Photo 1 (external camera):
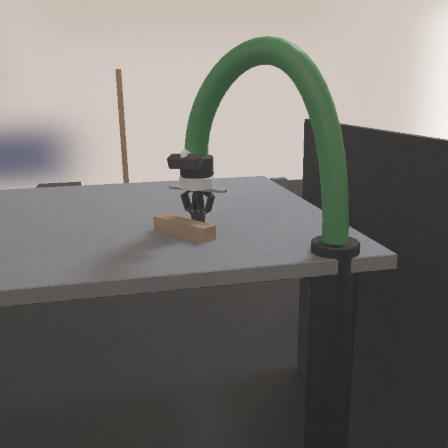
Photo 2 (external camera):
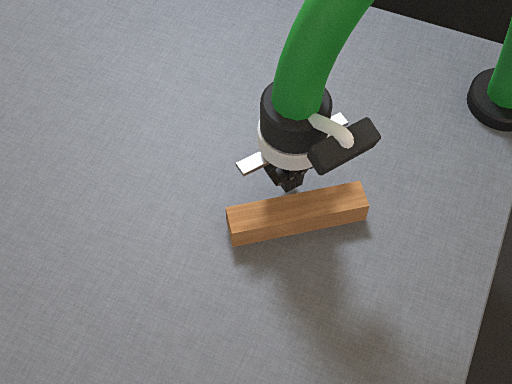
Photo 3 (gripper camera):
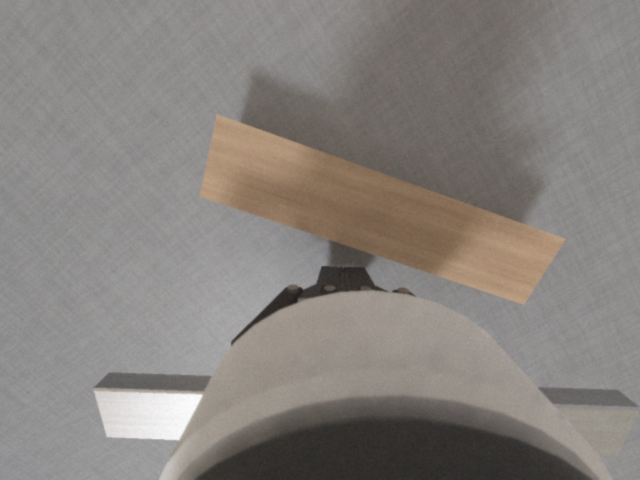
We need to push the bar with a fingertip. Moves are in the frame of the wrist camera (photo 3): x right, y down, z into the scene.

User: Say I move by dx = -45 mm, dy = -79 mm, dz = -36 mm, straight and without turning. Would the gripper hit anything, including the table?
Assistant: Yes.

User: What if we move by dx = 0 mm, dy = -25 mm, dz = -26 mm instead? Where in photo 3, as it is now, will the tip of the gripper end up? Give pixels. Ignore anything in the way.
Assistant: (347, 233)
